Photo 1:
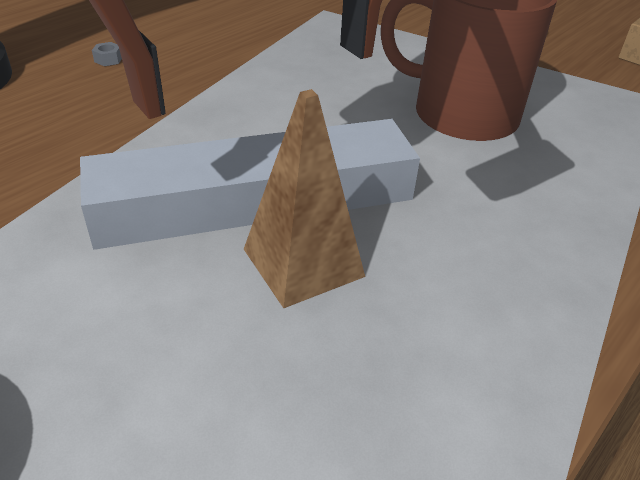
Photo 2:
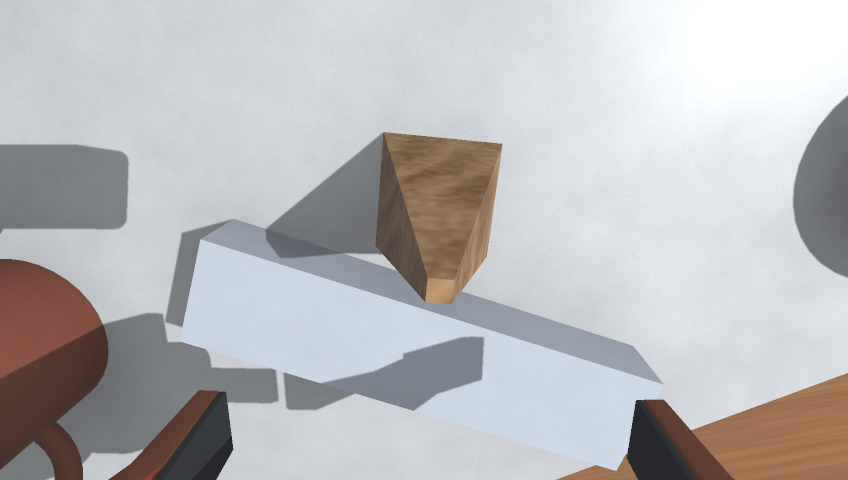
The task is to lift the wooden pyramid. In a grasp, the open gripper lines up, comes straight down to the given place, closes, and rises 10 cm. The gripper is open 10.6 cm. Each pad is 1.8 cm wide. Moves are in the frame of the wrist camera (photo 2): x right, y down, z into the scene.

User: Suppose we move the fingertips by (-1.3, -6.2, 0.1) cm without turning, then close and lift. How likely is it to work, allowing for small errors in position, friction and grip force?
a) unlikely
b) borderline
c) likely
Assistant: b

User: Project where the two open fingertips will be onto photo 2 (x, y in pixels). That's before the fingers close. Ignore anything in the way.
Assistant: (184, 187) and (581, 192)

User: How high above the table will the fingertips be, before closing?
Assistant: 6.9 cm

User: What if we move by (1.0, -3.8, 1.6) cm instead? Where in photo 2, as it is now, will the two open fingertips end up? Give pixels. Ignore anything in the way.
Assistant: (285, 272) and (641, 278)

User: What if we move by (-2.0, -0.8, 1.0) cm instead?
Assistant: (173, 380) and (543, 387)
